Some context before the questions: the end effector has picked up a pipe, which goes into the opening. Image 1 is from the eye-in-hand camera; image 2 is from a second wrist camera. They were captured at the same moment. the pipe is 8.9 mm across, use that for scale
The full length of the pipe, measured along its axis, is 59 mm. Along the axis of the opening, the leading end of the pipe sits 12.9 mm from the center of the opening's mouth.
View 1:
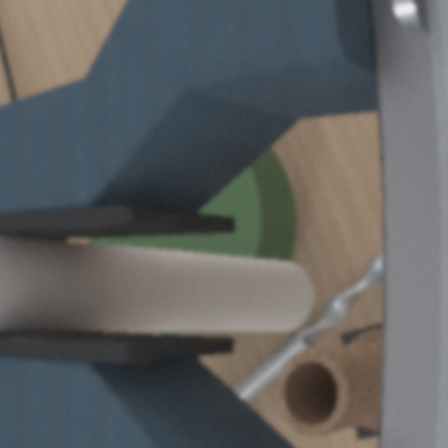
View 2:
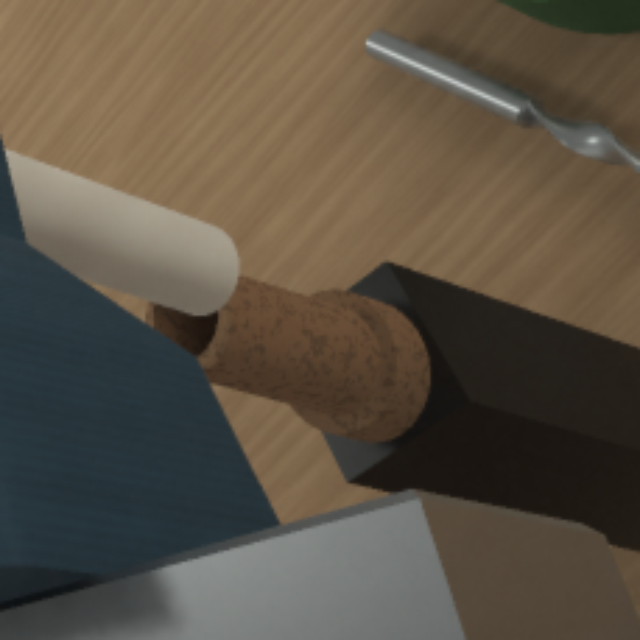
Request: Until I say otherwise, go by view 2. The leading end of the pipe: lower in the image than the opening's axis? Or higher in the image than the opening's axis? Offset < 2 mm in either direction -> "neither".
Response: Higher

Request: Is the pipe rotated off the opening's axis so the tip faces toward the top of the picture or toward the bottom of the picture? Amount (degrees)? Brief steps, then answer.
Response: Tip at [201, 269]
20 mm back along its center line: [52, 218]
If it were straight, that would be at [47, 221]
The difference has a component of 4.3 px toward the top of the picture
At about 10.97 px/mm, that's 4.3 / 10.97 = 0.4 mm
Its rear end leans asin(0.4 / 20) = 1° that way, so its tip points toward the bottom of the picture
Answer: 1° down

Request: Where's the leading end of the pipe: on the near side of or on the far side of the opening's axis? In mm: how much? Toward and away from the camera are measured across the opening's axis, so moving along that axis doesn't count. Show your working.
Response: View 2: tip at [201, 269], opening at [184, 316]
View 1: tip at [284, 296], opening at [310, 393]
Let g be the gap along the axis, d the offset away from view 2's camera, and s the offset downward in view 2
s ≈ -5.1 mm
In view 2 it looks -0.7 mm out along the axis: 0.69 g + 0.72 d + 0.02 s = -0.7
In view 1 it looks -13.0 mm across the axis (down is positive): 0.7 d + 0.71 s = -13.0
Solving: g = 13.1 mm, d = -13.4 mm
Answer: 13.4 mm to the near side
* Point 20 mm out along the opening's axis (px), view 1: [236, 407]
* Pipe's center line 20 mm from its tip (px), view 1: [198, 292]
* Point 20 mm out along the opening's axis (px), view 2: [47, 276]
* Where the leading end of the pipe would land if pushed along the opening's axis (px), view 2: [291, 297]
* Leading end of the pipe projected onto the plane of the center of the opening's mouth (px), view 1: [329, 295]

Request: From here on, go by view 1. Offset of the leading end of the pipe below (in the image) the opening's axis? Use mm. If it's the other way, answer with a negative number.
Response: -13.4

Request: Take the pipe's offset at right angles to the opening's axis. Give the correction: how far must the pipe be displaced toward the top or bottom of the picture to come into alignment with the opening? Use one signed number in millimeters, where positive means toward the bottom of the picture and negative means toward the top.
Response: +13.4 mm
